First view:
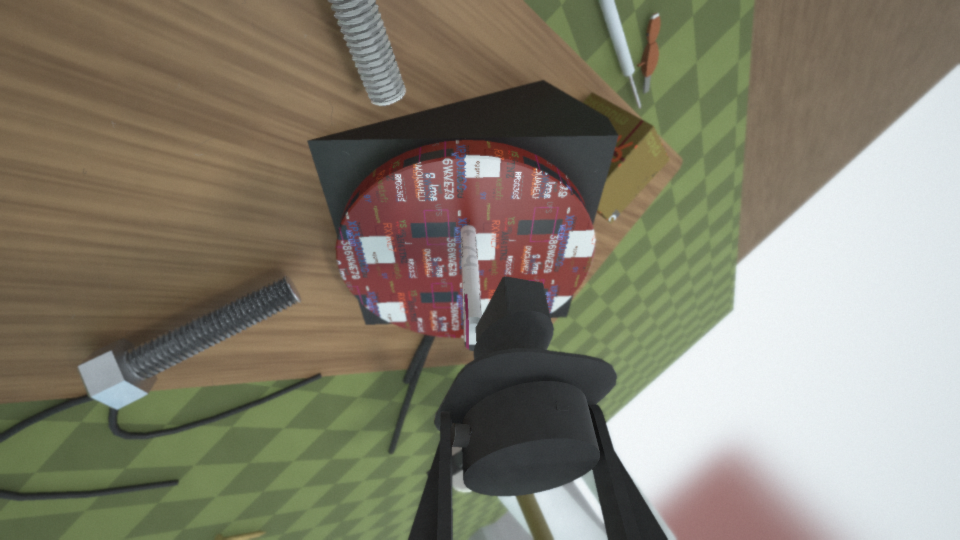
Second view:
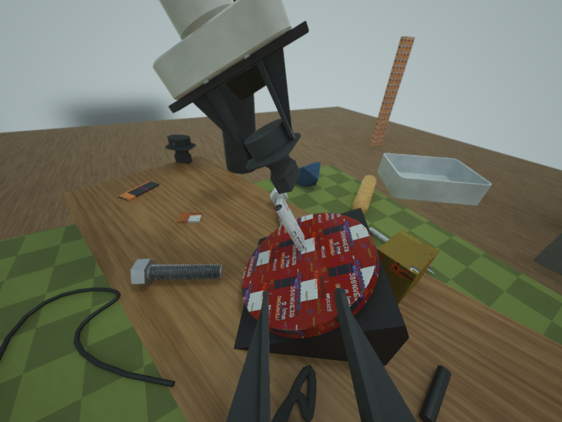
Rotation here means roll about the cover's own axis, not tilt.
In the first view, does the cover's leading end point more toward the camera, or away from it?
away

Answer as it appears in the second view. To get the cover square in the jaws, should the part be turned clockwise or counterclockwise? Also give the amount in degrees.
counterclockwise, 17 degrees

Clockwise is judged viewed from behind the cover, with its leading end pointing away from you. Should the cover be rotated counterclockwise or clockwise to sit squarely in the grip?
counterclockwise

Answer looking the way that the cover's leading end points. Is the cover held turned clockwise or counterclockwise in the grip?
clockwise
